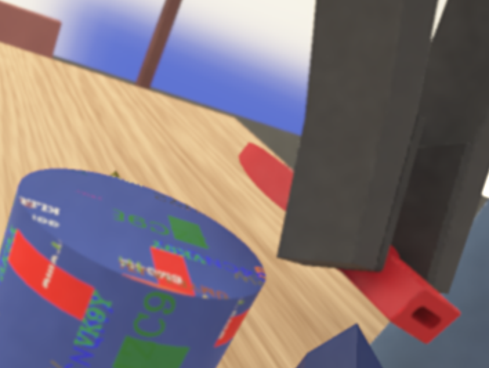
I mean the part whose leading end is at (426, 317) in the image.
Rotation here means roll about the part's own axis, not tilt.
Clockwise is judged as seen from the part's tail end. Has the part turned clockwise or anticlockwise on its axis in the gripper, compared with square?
Anticlockwise
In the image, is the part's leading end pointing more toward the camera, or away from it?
Toward
